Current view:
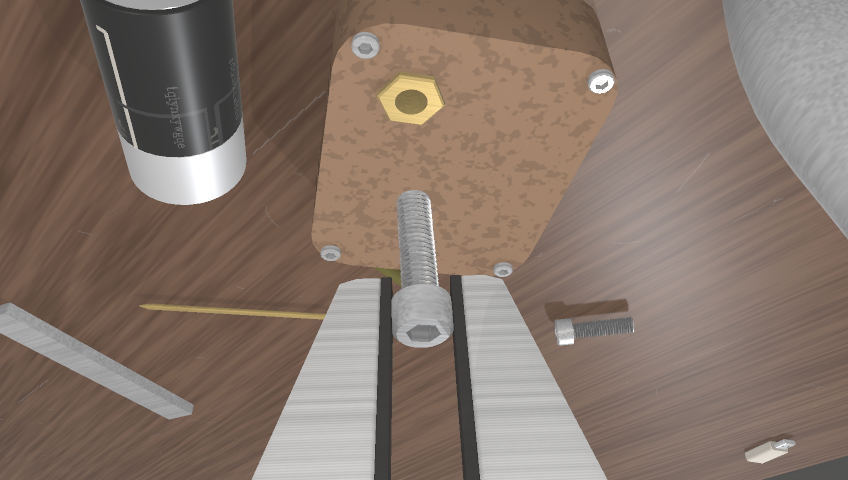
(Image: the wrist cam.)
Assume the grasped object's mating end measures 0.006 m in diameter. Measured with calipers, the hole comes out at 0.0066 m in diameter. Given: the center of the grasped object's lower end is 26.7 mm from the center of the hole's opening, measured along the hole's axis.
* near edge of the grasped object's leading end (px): (413, 189)
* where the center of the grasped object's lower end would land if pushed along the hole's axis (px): (411, 97)
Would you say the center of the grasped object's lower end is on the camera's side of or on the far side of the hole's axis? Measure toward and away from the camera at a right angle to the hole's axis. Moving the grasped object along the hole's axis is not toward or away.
camera's side
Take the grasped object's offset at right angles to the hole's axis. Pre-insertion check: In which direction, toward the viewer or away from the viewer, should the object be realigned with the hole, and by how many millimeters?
Away from the viewer, 1.2 mm
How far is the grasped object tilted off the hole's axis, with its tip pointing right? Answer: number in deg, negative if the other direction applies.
-2.1
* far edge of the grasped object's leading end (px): (413, 211)
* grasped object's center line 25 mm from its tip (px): (422, 321)
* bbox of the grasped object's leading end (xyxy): [397, 189, 429, 211]
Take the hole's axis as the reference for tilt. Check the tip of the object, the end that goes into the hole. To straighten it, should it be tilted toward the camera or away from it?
Toward the camera
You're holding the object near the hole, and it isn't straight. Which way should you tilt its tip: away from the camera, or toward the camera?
toward
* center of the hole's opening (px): (411, 102)
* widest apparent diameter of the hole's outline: 33 px
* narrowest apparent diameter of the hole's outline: 25 px
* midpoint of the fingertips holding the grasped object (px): (421, 286)
